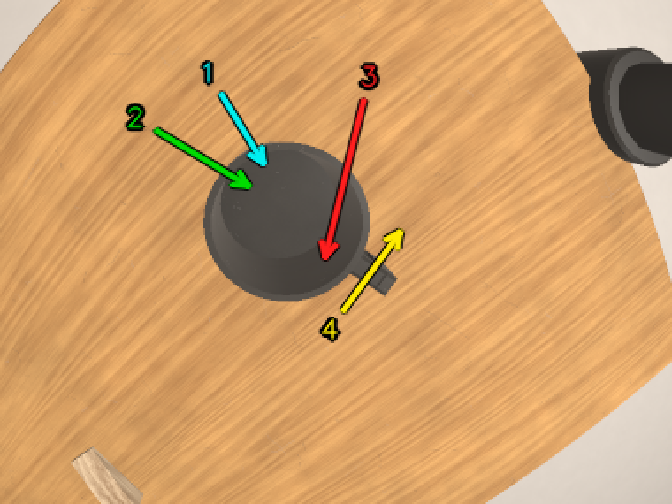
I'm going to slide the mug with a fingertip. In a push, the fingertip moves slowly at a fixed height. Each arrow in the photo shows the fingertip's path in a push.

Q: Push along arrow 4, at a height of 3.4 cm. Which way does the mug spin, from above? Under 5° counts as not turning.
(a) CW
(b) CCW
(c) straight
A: b
